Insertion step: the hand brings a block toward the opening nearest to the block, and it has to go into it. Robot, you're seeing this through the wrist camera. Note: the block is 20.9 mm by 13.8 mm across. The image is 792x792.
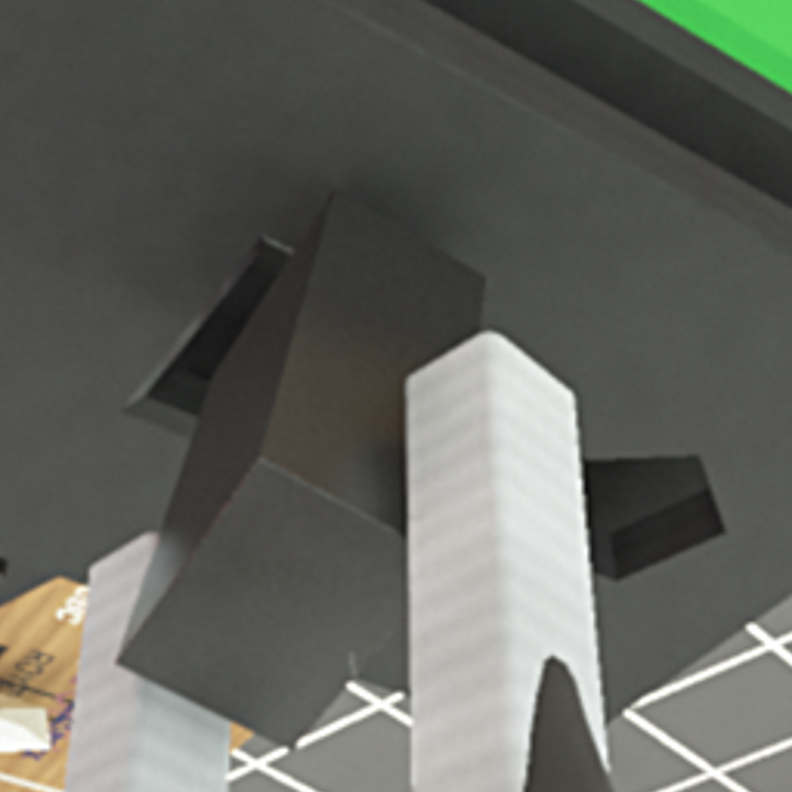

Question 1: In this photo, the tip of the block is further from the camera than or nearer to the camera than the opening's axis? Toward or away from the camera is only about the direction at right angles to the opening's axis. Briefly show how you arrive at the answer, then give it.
Tip at (345, 327), opening at (277, 367)
Gap along the axis ≈ 4.6 mm
Pushed straight in, it lands at (344, 288)
Its miss has a component of 79.7 px nearer to the camera
Scale that way ≈ 8.29 px/mm
Offset = 79.7 / 8.29 = 9.6 mm
Answer: nearer

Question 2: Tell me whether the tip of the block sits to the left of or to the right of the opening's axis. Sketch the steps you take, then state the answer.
Tip at (345, 327), opening at (277, 367)
Gap along the axis ≈ 4.6 mm
Pushed straight in, it lands at (344, 288)
Its miss has a component of 67.4 px to the right
Scale that way ≈ 11.72 px/mm
Offset = 67.4 / 11.72 = 5.8 mm
Answer: right

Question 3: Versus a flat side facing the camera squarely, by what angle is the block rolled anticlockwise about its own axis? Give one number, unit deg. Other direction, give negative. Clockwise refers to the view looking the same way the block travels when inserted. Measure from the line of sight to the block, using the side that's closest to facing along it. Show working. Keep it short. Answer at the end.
Across its tip, its midline runs from (271, 285) to (417, 368)
Square to the camera, that would run from (262, 307) to (427, 347)
So it's rolled about 19° clockwise
Answer: -19

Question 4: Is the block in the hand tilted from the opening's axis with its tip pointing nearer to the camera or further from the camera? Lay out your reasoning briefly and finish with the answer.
Tip at (345, 327)
30 mm back along its center line: (290, 555)
If it were straight, that would be at (349, 630)
The difference has a component of 61.2 px nearer to the camera
At about 8.43 px/mm, that's 61.2 / 8.43 = 7.3 mm
Its rear end leans asin(7.3 / 30) = 14° that way, so its tip points further from the camera
Answer: further

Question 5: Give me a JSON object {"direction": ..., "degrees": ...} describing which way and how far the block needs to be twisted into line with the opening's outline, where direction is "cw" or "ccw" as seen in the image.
{"direction": "cw", "degrees": 3}

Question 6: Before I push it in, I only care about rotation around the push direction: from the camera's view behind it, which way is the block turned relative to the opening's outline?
Counterclockwise

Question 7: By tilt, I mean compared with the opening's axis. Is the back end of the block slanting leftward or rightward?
It slants leftward.

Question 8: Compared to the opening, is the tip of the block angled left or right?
Right.

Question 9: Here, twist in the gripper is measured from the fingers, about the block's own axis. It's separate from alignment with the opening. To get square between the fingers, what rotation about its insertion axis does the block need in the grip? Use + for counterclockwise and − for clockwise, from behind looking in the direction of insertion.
-19°

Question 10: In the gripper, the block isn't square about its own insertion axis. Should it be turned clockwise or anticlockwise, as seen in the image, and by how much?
clockwise, 19°
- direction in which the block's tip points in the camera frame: [0.11, -0.61, 0.78]
